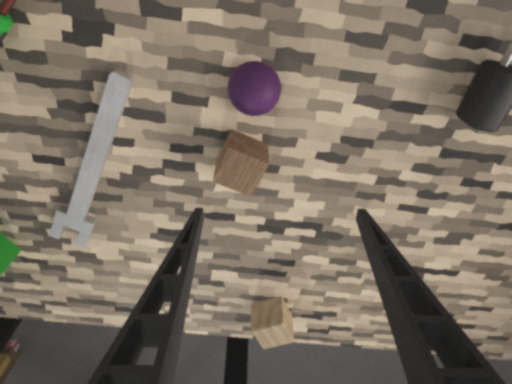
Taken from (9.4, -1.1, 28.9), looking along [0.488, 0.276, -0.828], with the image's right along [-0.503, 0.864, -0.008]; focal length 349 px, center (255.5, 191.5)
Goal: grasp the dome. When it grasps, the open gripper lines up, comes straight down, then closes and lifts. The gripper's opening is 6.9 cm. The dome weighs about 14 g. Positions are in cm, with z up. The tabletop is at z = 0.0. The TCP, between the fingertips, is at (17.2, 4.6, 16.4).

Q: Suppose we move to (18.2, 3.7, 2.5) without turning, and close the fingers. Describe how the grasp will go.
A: The fingers miss it, and close on air.

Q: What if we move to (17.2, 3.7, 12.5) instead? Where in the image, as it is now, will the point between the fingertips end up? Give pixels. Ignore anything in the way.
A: (262, 162)

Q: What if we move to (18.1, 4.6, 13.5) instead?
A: (268, 191)

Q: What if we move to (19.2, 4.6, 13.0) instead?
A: (258, 199)

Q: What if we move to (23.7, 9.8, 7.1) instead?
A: (285, 223)
